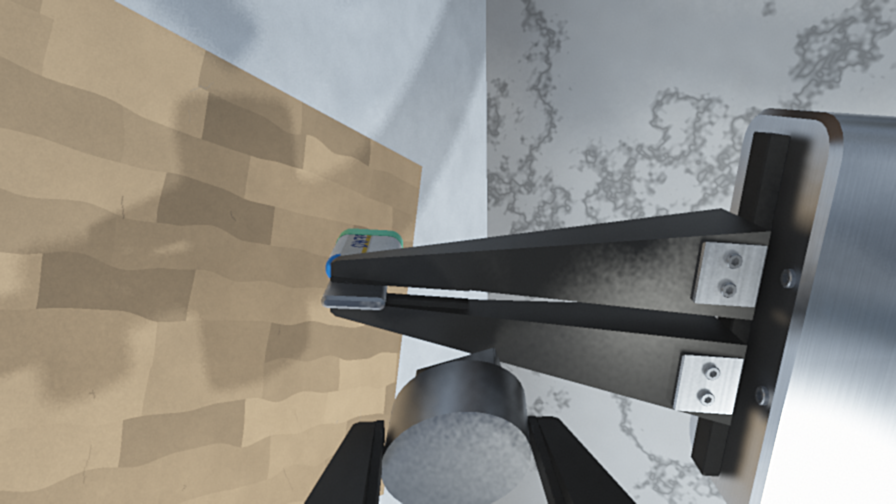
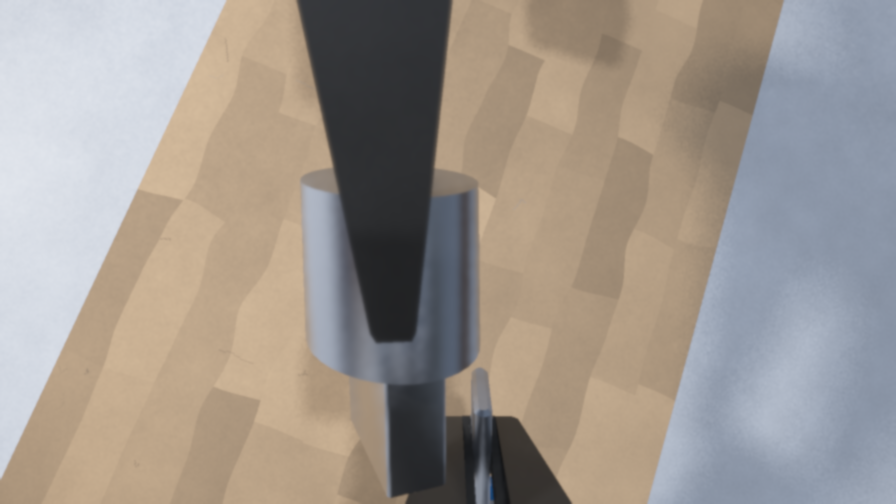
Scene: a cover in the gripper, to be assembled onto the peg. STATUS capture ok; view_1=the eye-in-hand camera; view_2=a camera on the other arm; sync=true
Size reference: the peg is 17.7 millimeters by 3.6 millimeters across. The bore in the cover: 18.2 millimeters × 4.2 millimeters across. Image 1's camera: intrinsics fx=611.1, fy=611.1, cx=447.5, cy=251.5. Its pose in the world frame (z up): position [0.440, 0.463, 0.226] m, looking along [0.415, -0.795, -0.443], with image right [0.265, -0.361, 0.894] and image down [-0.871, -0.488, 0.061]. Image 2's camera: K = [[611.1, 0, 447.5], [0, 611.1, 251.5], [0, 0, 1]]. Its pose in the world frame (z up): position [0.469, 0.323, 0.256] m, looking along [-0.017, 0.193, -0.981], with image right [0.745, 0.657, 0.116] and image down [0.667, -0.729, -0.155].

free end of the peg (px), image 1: (352, 303)
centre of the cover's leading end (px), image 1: (459, 372)
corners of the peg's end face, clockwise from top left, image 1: (324, 299), (381, 302), (380, 308), (324, 305)
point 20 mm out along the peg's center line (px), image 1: (344, 332)
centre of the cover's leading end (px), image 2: (394, 449)
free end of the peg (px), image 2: (481, 387)
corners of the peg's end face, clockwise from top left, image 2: (475, 367), (483, 367), (488, 409), (478, 409)
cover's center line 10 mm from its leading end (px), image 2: (392, 391)
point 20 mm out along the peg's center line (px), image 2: (483, 299)
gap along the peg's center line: 8.2 mm
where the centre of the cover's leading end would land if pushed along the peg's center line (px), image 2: (395, 492)
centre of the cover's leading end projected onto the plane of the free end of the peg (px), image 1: (457, 358)
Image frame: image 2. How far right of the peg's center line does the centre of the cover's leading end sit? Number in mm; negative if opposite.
-15.5
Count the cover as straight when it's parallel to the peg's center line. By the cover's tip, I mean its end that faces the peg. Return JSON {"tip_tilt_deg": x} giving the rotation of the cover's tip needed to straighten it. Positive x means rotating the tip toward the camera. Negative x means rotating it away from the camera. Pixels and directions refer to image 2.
{"tip_tilt_deg": -5.1}
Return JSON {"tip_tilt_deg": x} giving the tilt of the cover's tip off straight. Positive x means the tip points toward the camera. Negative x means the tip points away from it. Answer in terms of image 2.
{"tip_tilt_deg": 5.1}
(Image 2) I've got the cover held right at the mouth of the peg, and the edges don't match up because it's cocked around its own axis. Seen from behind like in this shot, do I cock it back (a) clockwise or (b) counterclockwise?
a
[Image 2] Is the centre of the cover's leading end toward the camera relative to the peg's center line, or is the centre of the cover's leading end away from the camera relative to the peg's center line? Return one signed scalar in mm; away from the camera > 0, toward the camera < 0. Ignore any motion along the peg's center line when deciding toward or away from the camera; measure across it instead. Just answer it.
-30.1
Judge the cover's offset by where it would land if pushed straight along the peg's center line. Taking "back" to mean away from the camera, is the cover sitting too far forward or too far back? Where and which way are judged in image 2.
too far forward
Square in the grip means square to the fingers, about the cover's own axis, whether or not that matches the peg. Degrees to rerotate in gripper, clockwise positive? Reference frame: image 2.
+17.8°
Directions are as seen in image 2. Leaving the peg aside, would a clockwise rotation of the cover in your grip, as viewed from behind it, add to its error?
No
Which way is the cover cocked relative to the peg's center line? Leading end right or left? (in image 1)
right
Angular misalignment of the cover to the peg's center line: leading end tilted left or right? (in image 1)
right
